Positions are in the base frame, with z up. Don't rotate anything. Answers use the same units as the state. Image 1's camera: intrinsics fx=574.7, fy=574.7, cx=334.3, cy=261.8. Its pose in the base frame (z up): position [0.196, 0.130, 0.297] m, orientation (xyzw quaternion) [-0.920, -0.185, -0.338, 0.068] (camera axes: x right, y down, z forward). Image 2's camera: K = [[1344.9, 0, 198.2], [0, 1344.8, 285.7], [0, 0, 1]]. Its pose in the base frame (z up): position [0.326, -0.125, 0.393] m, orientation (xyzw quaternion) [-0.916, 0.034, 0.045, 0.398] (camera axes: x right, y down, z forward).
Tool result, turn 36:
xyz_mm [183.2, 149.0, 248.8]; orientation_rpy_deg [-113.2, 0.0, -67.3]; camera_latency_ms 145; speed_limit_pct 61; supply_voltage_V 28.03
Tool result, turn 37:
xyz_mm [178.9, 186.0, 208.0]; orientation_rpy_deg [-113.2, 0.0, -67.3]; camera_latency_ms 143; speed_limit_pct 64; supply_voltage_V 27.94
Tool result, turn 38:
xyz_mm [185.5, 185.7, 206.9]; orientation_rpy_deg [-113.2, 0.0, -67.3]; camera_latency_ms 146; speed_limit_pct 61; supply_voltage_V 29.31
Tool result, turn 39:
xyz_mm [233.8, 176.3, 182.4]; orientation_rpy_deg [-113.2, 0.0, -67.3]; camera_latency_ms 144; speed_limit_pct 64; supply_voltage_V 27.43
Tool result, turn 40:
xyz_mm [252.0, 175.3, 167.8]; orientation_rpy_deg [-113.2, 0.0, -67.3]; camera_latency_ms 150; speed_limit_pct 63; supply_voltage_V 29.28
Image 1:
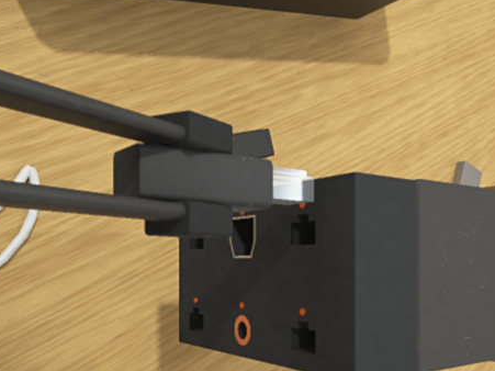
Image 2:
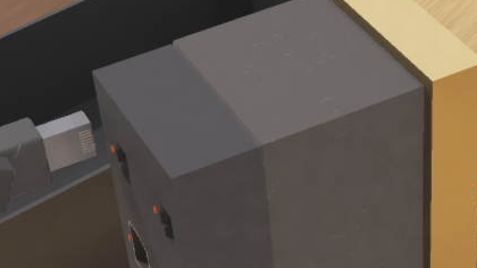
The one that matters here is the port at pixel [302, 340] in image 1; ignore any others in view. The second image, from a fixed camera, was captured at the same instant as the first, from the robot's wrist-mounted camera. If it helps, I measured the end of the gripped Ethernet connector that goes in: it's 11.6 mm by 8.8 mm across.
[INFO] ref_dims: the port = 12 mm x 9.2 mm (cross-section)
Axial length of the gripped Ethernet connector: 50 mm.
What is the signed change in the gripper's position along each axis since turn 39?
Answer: [18.2, -1.0, -14.6]
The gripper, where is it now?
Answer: [252.0, 175.3, 167.8]
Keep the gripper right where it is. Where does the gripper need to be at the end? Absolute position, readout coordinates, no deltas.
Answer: [252.0, 175.3, 167.8]
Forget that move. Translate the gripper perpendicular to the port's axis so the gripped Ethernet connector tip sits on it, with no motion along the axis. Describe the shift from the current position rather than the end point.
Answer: [16.6, -39.7, -6.1]
